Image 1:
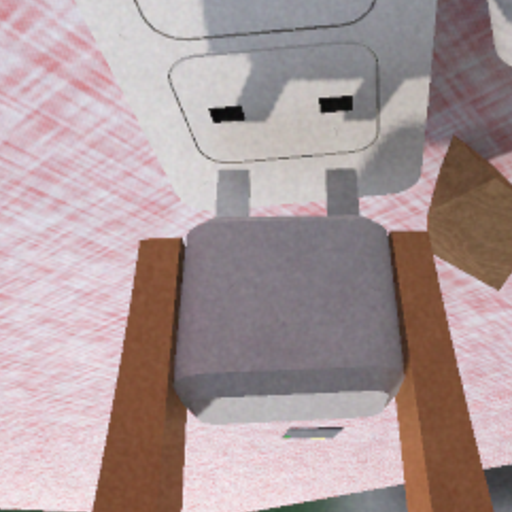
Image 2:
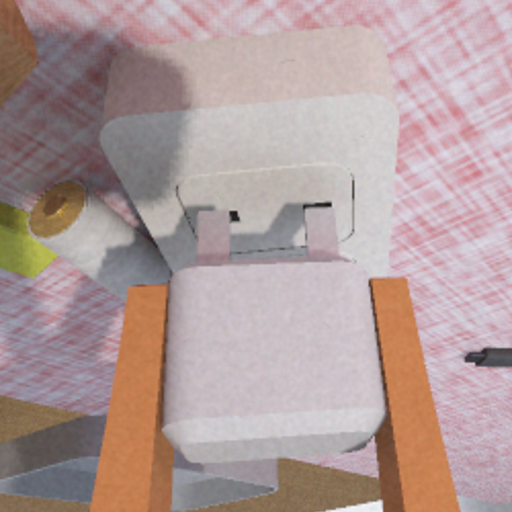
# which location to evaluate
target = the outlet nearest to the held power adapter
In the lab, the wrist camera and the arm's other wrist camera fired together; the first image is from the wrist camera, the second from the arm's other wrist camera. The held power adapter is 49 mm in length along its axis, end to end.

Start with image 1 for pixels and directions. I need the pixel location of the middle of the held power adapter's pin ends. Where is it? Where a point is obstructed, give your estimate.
(287, 173)

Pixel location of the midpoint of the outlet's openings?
(281, 109)

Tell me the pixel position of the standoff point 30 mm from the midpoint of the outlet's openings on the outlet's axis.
(284, 237)

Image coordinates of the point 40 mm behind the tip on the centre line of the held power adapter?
(290, 354)

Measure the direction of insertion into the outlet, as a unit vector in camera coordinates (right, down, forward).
[-0.08, -0.86, 0.51]

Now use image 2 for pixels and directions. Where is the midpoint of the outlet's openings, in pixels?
(271, 213)

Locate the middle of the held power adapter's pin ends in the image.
(267, 213)

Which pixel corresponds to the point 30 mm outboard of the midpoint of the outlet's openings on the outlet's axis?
(275, 328)

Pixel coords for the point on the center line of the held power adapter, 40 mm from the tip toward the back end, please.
(275, 394)

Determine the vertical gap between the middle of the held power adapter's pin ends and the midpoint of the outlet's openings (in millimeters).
8.0 mm

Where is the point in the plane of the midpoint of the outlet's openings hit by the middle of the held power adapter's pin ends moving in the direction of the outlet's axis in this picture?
(266, 183)

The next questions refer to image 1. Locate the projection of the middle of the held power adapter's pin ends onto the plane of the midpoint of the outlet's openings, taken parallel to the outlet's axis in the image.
(286, 143)

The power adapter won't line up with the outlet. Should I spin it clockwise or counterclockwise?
Spin it 7° counterclockwise.

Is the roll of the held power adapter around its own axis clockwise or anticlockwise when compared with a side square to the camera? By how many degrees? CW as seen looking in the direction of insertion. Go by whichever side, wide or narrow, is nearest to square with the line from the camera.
0 deg

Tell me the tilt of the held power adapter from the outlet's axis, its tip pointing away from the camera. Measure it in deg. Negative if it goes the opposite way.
1

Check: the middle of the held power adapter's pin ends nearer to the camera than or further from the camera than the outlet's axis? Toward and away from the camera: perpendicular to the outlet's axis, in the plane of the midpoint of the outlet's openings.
further

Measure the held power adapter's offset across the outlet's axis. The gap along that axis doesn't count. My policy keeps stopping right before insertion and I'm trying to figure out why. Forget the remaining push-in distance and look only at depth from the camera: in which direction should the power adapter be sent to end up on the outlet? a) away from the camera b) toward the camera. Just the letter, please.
b

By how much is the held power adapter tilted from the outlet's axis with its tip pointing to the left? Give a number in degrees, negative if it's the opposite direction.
0

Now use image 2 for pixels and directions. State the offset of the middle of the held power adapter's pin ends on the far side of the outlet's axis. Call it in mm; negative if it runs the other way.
-10.6

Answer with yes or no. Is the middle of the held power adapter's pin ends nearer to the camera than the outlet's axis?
yes
